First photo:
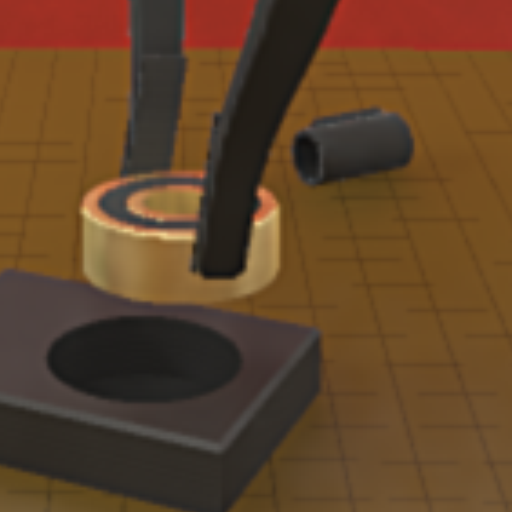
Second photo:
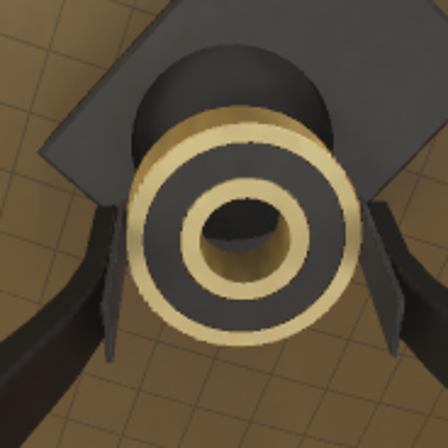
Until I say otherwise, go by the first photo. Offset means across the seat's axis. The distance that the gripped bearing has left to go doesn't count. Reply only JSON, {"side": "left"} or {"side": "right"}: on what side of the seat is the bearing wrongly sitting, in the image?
{"side": "right"}
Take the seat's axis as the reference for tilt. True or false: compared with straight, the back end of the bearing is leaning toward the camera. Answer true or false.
false
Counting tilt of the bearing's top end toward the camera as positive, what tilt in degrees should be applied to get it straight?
2°
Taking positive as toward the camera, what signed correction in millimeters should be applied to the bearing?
+3 mm
